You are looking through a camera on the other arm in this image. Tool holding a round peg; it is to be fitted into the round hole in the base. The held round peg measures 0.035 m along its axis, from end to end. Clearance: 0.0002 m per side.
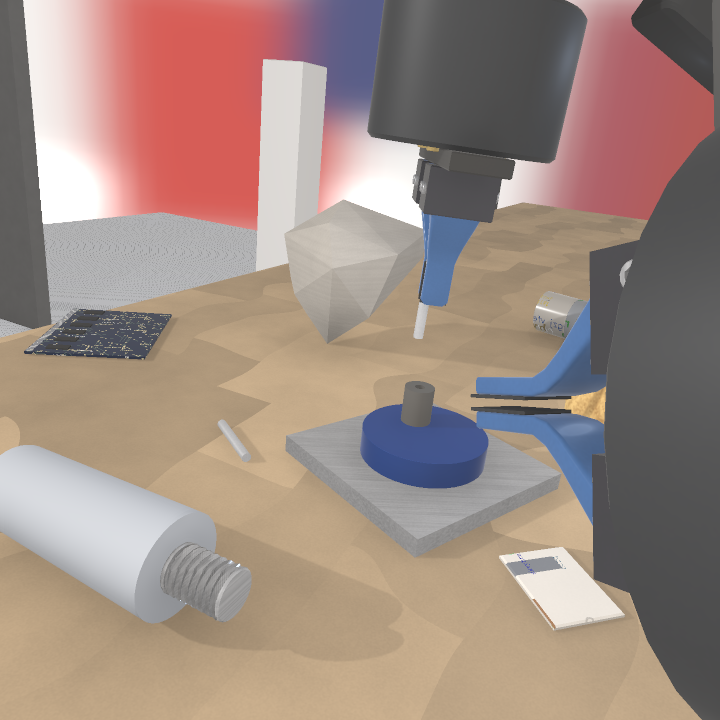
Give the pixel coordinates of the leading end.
[418, 337]

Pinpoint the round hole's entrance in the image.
[420, 386]

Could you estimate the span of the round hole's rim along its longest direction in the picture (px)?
10

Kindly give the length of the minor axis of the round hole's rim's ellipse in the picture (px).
4

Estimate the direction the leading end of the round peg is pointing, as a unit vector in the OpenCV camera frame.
[-0.13, 0.90, 0.42]

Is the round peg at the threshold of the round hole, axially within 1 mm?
no

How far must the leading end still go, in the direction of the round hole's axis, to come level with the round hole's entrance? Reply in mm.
24 mm

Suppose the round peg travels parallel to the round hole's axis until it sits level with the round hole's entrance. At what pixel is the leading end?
[411, 387]

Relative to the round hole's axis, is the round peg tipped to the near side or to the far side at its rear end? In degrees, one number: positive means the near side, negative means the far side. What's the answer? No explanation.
4
